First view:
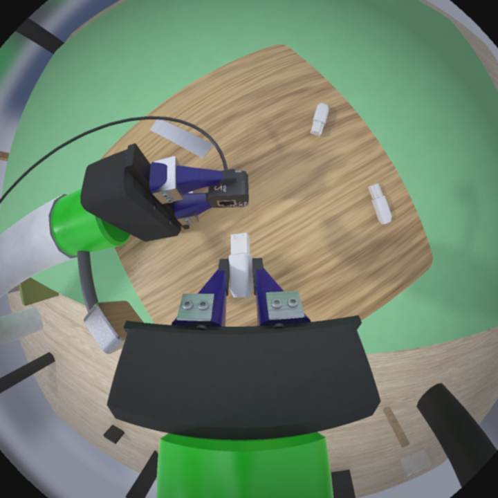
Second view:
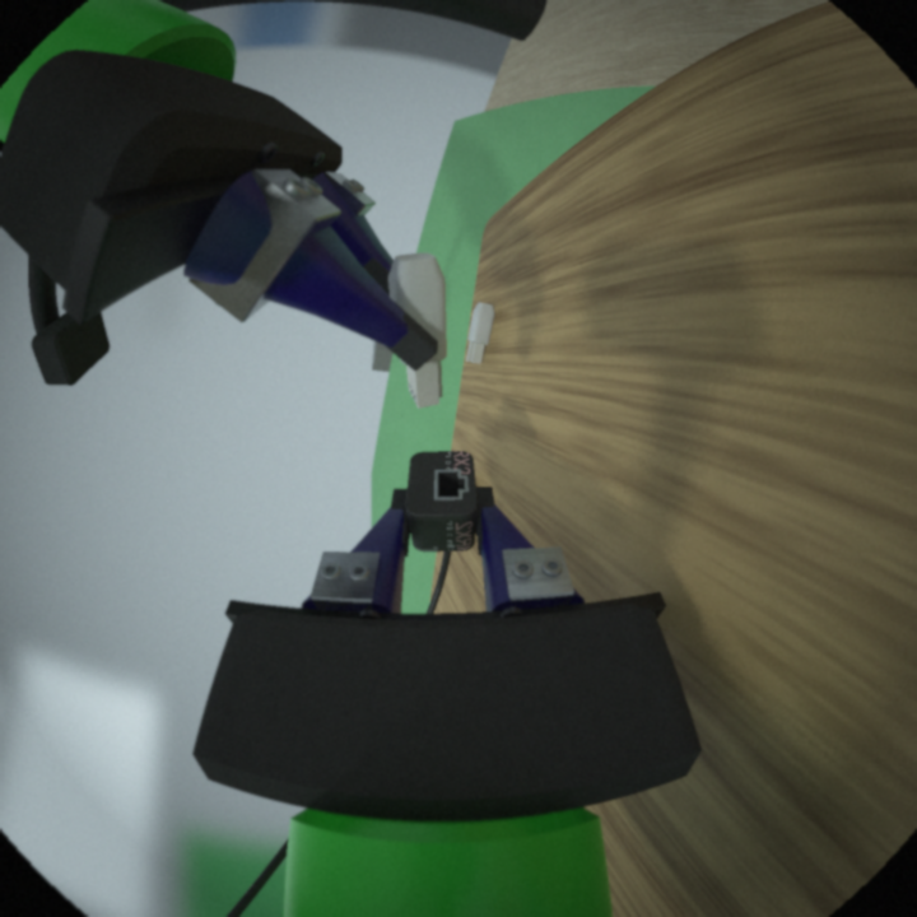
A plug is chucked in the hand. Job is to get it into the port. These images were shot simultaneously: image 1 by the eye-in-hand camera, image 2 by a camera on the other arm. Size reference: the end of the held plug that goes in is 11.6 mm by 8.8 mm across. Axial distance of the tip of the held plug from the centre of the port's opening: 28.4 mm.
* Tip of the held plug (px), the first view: [240, 234]
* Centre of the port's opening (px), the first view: [226, 203]
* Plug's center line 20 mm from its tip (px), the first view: [240, 262]
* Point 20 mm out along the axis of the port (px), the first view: [226, 226]
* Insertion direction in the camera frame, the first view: [-0.03, -0.98, 0.19]
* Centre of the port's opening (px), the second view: [448, 484]
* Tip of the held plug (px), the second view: [423, 397]
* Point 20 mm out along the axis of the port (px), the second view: [446, 438]
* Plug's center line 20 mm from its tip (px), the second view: [419, 338]
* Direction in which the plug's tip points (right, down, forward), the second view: [0.01, 0.74, 0.67]
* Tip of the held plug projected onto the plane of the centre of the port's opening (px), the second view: [428, 463]
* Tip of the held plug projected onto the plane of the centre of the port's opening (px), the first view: [239, 198]

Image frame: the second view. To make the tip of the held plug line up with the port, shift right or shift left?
Right

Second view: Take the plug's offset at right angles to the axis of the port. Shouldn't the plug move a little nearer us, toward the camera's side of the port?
Yes

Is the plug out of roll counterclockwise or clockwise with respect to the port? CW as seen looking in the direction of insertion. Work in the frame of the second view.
Counterclockwise
